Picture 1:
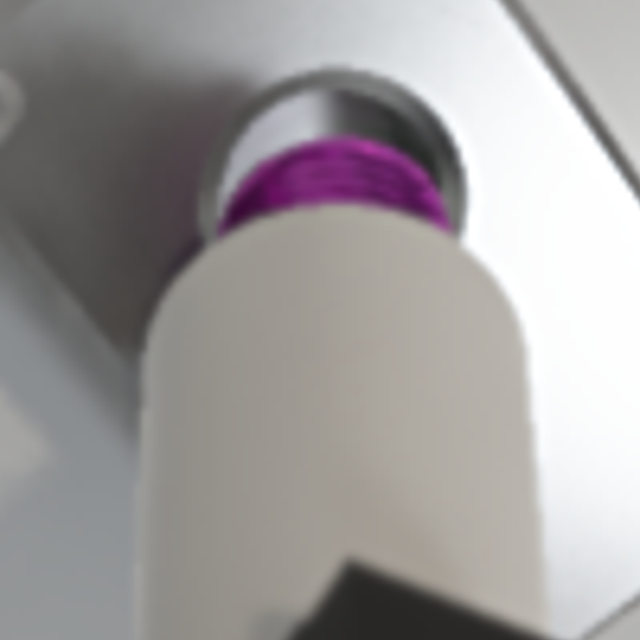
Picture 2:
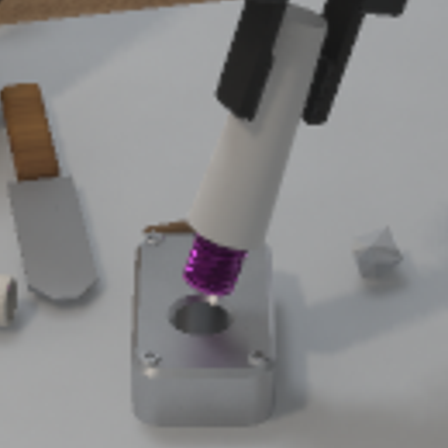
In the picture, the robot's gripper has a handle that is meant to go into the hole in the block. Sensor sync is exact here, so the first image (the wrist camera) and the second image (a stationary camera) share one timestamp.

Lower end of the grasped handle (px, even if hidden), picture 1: (336,237)
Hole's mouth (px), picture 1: (336,204)
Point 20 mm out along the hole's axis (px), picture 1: (386,255)
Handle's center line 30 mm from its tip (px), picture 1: (340,504)
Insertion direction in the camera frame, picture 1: [-0.15, -0.33, 0.93]
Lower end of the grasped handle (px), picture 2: (207,283)
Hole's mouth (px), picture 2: (201,314)
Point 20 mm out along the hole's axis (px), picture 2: (201,257)
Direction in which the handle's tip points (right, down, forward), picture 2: [-0.28, 0.82, 0.51]
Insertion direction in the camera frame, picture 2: [0.03, 0.75, 0.66]
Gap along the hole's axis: 11.7 mm
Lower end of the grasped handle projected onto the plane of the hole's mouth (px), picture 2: (207,316)
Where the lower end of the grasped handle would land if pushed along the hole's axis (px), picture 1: (310,208)
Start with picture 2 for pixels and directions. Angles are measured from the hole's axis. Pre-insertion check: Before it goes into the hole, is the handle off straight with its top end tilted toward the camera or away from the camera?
Its top end is tilted 10° away from the camera.
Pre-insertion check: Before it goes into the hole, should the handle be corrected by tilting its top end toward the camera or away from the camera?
Its top end should be tilted 10° toward the camera.
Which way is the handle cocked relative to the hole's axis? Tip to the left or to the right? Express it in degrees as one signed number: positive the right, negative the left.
-17
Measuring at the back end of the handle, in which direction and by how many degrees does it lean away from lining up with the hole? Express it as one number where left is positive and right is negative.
-17°
